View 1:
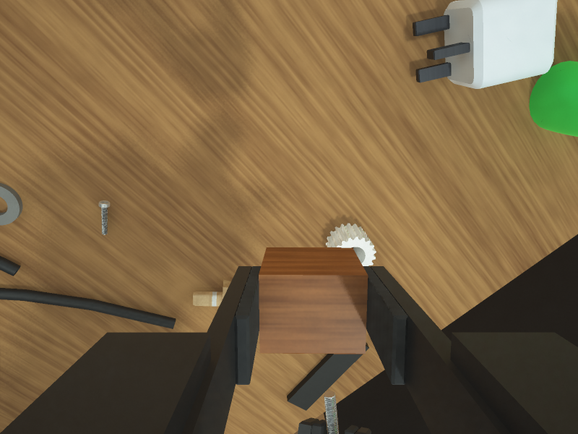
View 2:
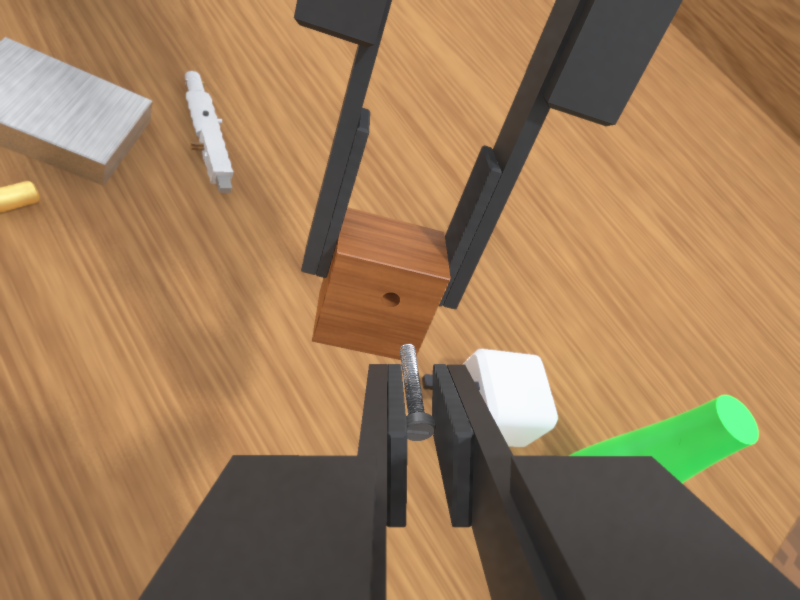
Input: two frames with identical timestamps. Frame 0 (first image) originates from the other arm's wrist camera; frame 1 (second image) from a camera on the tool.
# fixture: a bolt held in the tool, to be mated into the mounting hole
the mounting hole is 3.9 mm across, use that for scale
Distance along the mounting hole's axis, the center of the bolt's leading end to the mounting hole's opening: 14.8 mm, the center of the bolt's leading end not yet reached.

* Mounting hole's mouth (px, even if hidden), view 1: (317, 337)
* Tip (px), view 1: (329, 394)
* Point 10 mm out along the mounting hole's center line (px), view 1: (317, 374)
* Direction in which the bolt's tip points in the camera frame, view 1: [-0.10, -0.97, -0.22]
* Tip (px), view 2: (407, 348)
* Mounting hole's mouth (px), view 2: (390, 299)
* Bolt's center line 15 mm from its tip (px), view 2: (416, 413)
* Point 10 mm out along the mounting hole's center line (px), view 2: (390, 331)
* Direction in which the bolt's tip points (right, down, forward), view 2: [-0.09, -0.67, 0.73]
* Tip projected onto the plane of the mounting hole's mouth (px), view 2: (405, 300)
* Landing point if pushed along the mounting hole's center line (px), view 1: (330, 338)

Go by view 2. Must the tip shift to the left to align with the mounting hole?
Yes

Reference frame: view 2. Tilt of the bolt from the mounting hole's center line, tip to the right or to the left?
Left

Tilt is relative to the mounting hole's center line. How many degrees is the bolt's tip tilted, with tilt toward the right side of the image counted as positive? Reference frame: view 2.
-5°

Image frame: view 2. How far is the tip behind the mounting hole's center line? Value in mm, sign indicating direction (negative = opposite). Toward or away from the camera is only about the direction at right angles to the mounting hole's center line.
0.3

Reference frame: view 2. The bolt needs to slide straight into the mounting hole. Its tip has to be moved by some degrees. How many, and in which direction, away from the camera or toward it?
5 degrees, away from the camera.

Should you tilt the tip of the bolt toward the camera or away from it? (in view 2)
away
